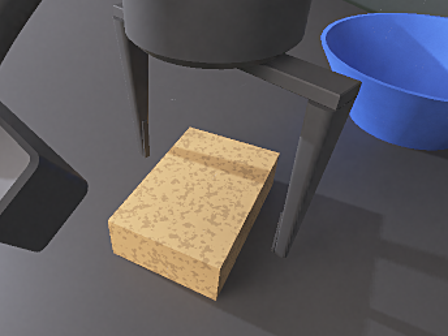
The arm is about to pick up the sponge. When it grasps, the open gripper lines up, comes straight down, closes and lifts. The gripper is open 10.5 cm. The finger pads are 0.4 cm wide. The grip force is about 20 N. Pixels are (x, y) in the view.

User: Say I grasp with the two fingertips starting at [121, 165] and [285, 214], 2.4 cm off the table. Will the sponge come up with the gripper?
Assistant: Yes.
